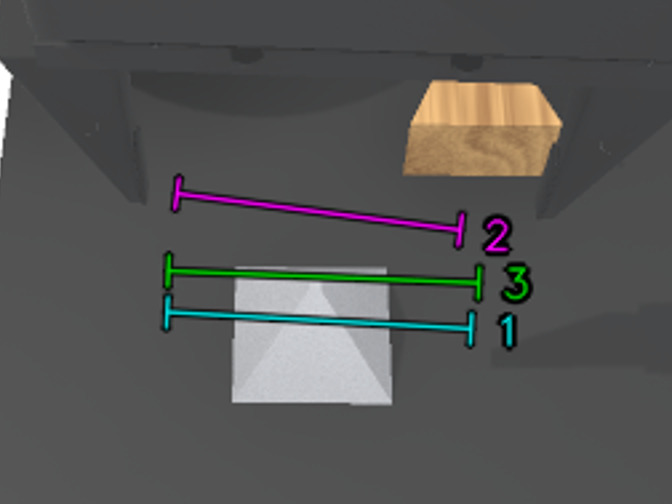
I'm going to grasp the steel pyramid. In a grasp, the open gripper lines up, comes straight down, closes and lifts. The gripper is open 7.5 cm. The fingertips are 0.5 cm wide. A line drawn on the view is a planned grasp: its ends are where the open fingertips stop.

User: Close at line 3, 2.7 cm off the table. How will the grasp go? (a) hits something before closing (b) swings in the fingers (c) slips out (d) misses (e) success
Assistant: d
